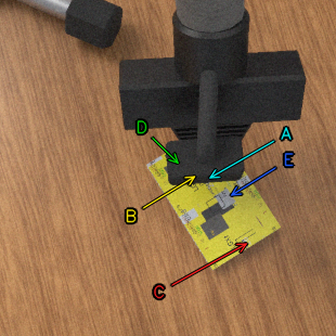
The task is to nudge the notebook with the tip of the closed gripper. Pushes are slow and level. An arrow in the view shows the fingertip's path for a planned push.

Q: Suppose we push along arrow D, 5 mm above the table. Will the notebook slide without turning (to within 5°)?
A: Yes
